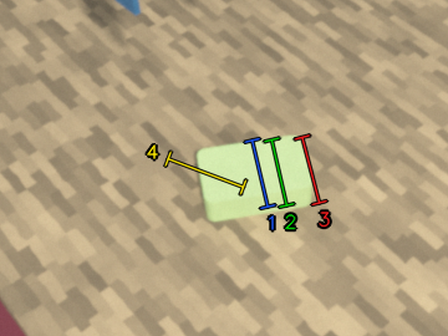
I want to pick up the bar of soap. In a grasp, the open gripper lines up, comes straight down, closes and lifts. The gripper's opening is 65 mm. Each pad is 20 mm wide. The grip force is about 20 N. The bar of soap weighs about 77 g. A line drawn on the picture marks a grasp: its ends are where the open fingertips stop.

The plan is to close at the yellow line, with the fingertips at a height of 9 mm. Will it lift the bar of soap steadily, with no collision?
No
